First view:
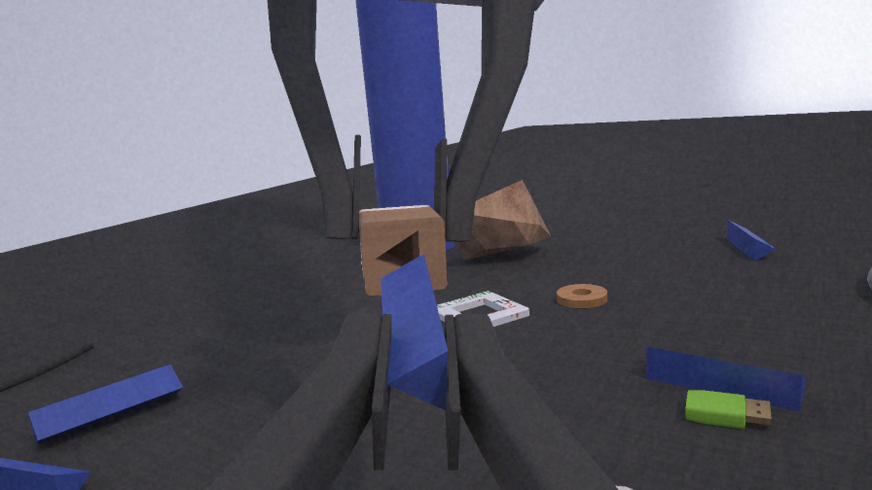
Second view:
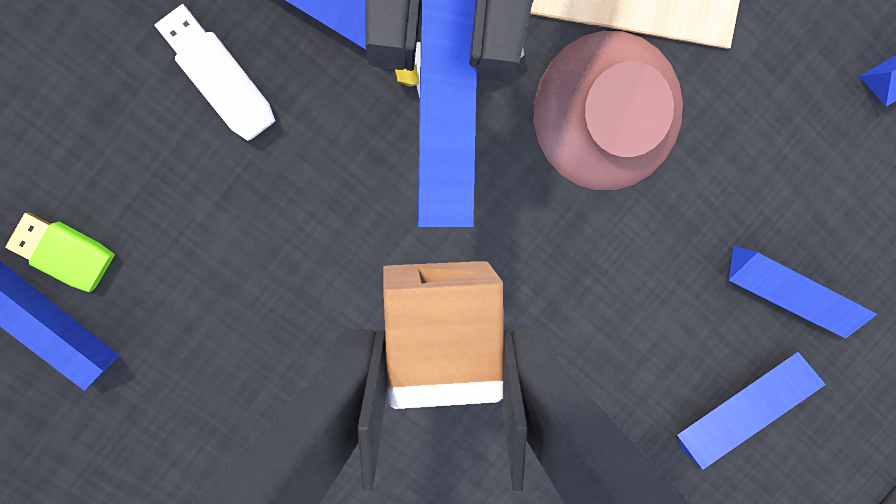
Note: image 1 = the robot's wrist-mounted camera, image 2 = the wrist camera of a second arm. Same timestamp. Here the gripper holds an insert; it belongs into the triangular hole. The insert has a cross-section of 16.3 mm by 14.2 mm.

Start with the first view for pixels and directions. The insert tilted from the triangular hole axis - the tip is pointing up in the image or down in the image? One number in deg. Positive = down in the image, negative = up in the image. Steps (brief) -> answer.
Tip at (409, 277)
50 mm back along its center line: (422, 355)
If it were straight, that would be at (432, 329)
The difference has a component of 27.0 px down in the image
At about 3.78 px/mm, that's 27.0 / 3.78 = 7.1 mm
Its back end leans asin(7.1 / 50) = 8° that way, so its tip points up in the image
=> -8
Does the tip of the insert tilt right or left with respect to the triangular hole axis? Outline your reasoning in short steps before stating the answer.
Tip at (409, 277)
50 mm back along its center line: (422, 355)
If it were straight, that would be at (432, 329)
The difference has a component of 9.7 px left
At about 3.97 px/mm, that's 9.7 / 3.97 = 2.4 mm
Its back end leans asin(2.4 / 50) = 3° that way, so its tip points right
=> right
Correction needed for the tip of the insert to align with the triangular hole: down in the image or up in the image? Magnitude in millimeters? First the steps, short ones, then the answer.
Tip at (409, 277), triangular hole at (404, 256)
Gap along the axis ≈ 11.5 mm
Pushed straight in, it lands at (405, 268)
Its miss has a component of 12.4 px down in the image
Scale that way ≈ 2.83 px/mm
Offset = 12.4 / 2.83 = 4.4 mm
=> up, 4.4 mm
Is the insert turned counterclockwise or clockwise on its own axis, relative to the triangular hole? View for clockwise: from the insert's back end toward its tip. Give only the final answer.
clockwise
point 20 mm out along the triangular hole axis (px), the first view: (411, 270)
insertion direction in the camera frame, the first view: [-0.16, -0.21, 0.97]
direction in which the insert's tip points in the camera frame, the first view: [-0.11, -0.34, 0.93]
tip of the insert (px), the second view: (436, 226)
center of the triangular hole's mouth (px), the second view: (439, 274)
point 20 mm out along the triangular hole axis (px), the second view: (437, 195)
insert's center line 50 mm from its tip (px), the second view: (440, 27)
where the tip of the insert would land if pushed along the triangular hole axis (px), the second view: (437, 270)
